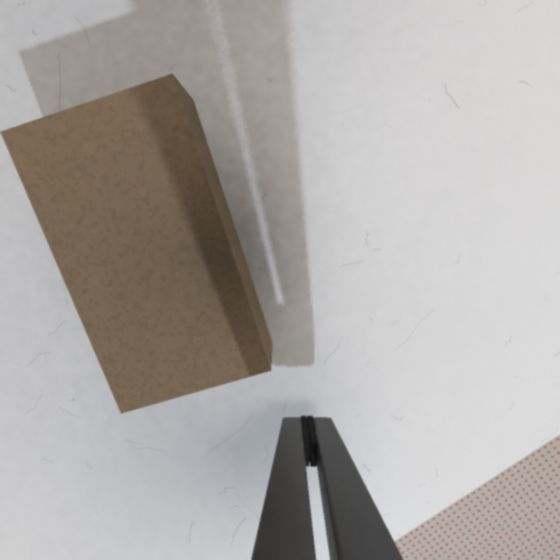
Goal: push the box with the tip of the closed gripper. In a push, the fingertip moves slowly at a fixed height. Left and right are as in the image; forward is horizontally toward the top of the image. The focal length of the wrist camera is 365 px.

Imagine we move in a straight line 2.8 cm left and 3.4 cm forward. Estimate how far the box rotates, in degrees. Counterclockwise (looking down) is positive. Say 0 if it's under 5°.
0
